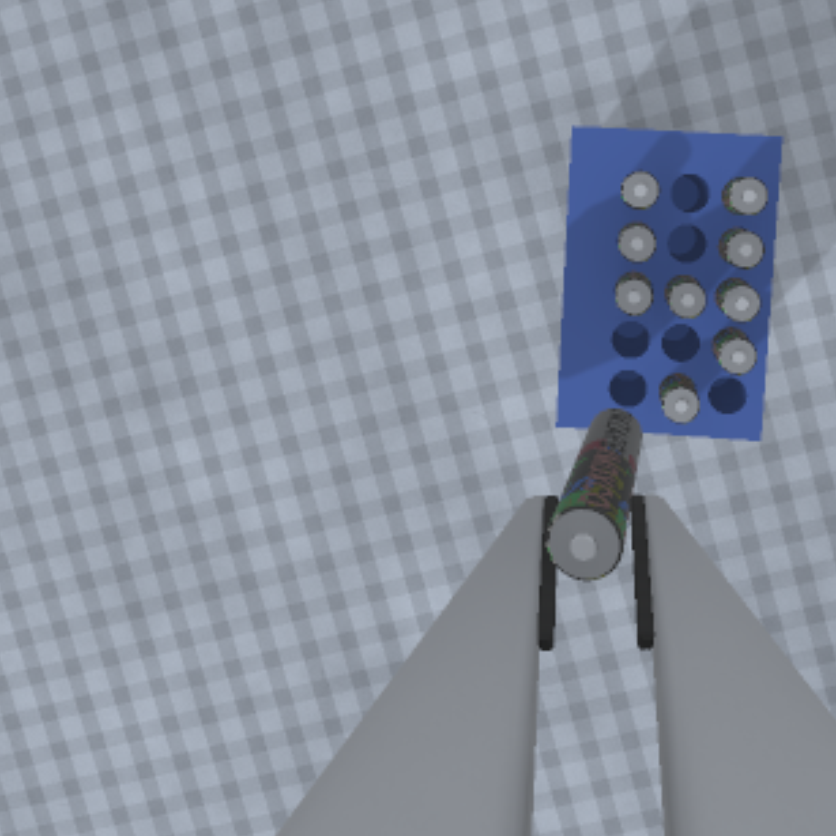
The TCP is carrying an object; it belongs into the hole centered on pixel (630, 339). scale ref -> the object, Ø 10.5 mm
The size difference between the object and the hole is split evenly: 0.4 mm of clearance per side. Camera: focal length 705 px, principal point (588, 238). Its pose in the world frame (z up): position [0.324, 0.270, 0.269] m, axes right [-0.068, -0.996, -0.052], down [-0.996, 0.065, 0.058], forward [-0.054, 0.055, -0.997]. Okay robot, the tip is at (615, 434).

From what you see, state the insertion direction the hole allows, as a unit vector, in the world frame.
[0.00, 0.00, -1.00]
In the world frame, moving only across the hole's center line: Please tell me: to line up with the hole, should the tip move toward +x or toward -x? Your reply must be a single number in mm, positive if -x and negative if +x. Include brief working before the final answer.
Move to the right ≈ 3.5 mm, along [-0.07, -1.00, 0.00]
Move toward the bottom of the picture ≈ -4.4 mm, along [-1.00, 0.07, 0.00]
x: 3.5 × -0.07 + -4.4 × -1.0 = 4.2 mm
=> -4.2
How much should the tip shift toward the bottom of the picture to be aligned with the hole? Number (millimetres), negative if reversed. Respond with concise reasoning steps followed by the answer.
Tip at (615, 434), hole at (630, 339)
Gap along the axis ≈ 69.5 mm
Pushed straight in, it lands at (618, 354)
Its miss has a component of 15.0 px toward the bottom of the picture
Scale that way ≈ 3.37 px/mm
Offset = 15.0 / 3.37 = 4.5 mm
=> -4.5
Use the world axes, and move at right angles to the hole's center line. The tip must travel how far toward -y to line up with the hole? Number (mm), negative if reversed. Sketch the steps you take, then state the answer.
Move to the right ≈ 3.5 mm, along [-0.07, -1.00, 0.00]
Move toward the bottom of the picture ≈ -4.4 mm, along [-1.00, 0.07, 0.00]
y: 3.5 × -1.0 + -4.4 × 0.07 = -3.8 mm
=> 3.8
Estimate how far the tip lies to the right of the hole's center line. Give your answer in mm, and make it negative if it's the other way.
-3.5
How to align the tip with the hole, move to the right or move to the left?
right
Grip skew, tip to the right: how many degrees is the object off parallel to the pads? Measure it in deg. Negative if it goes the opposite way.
7
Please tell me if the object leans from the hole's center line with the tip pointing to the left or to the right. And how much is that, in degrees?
right, 5 degrees
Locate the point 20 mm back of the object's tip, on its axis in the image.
(604, 474)
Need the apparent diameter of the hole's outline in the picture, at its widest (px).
38 px
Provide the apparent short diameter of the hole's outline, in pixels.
37 px
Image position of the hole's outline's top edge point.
(630, 320)
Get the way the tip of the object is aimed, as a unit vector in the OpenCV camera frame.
[0.13, -0.06, 0.99]
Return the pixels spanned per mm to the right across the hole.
3.4
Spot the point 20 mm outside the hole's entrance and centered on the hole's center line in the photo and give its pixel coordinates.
(631, 355)
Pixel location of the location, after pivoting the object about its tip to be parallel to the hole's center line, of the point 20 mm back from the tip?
(613, 474)
